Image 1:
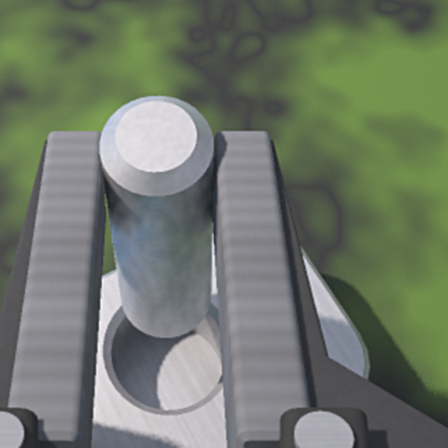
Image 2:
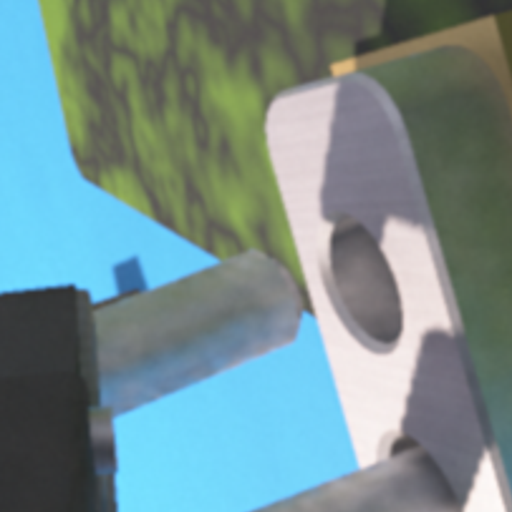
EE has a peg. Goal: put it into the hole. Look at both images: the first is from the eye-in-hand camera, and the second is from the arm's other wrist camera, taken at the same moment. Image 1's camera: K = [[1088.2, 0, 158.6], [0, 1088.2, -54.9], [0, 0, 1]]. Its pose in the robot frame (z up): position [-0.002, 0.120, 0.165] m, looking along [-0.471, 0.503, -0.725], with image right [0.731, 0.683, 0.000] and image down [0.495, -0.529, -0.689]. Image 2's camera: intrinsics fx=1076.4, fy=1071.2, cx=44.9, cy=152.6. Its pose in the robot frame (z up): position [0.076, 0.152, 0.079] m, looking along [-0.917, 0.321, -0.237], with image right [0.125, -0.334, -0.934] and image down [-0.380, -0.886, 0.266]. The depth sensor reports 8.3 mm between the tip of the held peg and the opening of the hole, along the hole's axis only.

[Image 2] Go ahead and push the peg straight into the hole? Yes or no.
No. Swing the peg's tail end 3° toward the top of the picture, pivoting on its tip. Move the peg 0.2 cm toward the bottom of the picture and 0.3 cm to the near side. Then guide it straight in.
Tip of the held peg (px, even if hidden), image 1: (166,298)
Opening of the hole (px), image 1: (168,348)
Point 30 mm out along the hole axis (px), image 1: (170,242)
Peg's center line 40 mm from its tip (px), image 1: (156,147)
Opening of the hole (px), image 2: (357,283)
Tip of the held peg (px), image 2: (282,291)
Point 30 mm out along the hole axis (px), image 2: (131,359)
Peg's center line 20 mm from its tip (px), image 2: (137,350)
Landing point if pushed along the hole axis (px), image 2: (341,272)
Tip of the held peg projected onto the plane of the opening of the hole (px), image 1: (166,324)

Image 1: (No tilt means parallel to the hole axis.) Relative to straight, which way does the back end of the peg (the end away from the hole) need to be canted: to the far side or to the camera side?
Far side

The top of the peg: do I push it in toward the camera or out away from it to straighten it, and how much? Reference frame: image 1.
Out away from the camera, 3 degrees
